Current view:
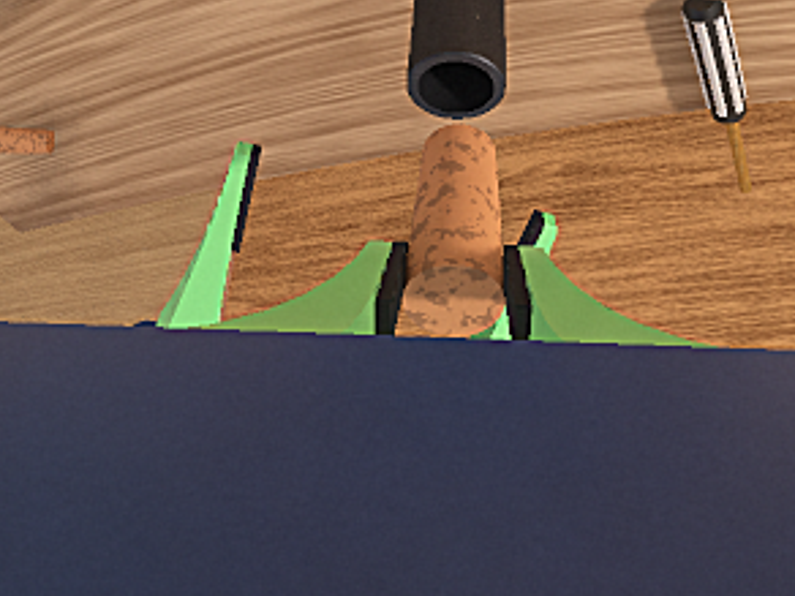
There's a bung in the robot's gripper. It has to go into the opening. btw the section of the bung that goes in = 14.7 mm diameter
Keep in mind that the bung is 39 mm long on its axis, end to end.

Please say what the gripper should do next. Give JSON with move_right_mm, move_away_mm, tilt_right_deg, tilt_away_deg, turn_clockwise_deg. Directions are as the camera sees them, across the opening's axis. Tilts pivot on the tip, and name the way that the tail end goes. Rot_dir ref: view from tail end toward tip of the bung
{"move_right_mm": -1.1, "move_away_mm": 0.0, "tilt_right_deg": 0, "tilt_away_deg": 16, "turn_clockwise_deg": 0}
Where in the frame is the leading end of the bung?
(458, 154)
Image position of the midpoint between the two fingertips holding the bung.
(455, 260)
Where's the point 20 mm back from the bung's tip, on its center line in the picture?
(456, 223)
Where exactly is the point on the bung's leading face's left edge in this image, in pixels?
(422, 152)
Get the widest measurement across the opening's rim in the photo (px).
77
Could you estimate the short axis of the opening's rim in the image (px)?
52
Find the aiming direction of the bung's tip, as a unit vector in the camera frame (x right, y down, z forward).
[0.02, -0.74, 0.67]
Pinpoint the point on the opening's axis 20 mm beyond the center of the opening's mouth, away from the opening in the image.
(452, 167)
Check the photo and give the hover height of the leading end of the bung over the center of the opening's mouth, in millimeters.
16.8
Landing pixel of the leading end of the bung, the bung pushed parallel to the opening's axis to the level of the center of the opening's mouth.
(461, 88)
